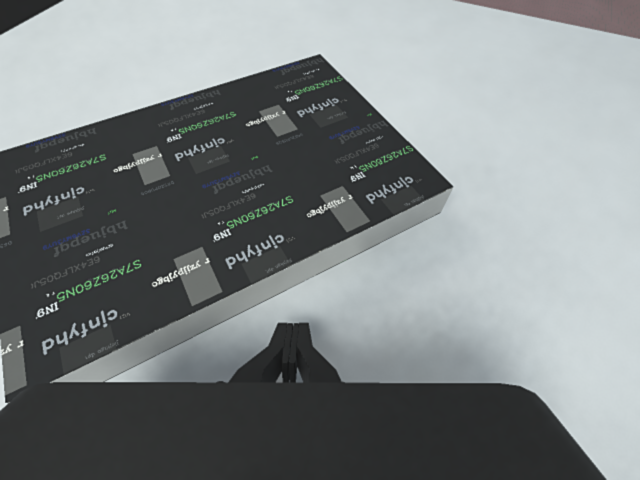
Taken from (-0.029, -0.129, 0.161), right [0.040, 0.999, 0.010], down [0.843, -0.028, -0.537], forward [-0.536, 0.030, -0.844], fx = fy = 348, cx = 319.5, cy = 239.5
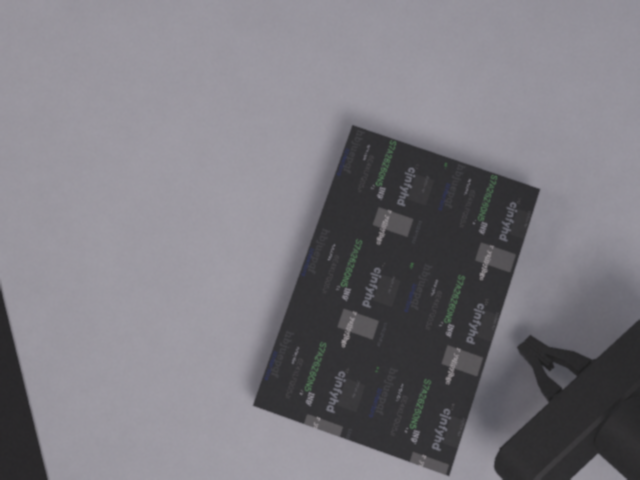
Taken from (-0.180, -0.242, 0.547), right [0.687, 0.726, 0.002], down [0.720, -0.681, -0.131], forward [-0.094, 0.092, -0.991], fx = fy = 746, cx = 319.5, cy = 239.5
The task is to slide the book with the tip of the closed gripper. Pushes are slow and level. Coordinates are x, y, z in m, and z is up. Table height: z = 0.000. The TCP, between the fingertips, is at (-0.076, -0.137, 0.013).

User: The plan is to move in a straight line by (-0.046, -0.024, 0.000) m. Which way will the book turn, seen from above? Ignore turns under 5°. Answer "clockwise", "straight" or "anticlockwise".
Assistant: straight
